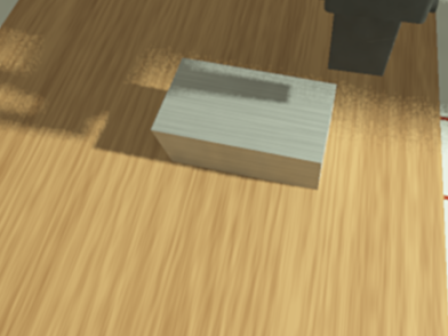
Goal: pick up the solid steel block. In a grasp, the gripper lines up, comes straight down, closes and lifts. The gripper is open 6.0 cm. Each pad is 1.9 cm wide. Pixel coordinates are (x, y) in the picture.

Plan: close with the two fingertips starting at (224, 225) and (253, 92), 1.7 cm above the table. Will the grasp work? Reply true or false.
false
